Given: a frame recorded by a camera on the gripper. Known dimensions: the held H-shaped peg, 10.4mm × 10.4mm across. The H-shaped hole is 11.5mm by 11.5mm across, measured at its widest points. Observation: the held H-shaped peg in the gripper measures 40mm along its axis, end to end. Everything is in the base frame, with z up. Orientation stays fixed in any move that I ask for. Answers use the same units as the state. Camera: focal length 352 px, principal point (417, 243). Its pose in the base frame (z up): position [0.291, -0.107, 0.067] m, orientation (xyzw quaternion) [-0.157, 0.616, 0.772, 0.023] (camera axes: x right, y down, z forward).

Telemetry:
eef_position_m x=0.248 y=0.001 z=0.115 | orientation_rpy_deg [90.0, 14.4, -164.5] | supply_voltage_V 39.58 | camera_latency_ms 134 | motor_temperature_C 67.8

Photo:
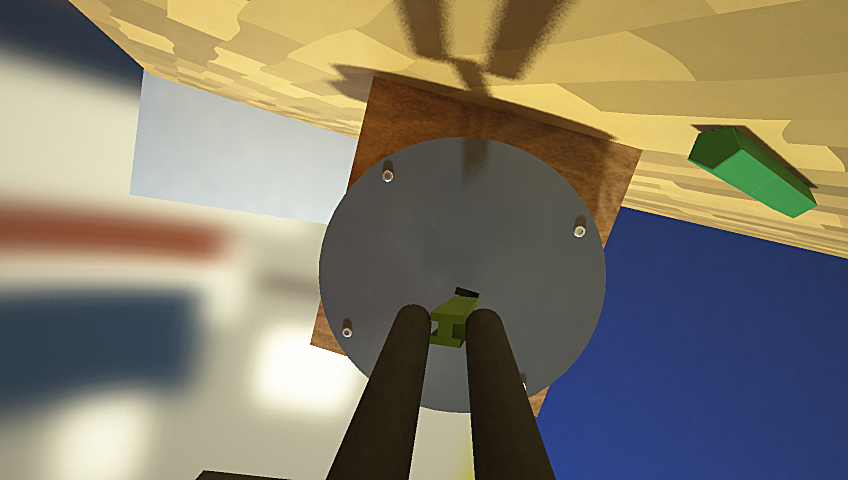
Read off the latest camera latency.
134 ms
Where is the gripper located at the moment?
x=0.248 y=0.001 z=0.115
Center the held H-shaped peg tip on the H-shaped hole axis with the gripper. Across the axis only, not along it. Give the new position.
x=0.247 y=0.001 z=0.117
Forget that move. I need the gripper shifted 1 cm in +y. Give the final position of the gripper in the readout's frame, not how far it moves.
x=0.248 y=0.011 z=0.115
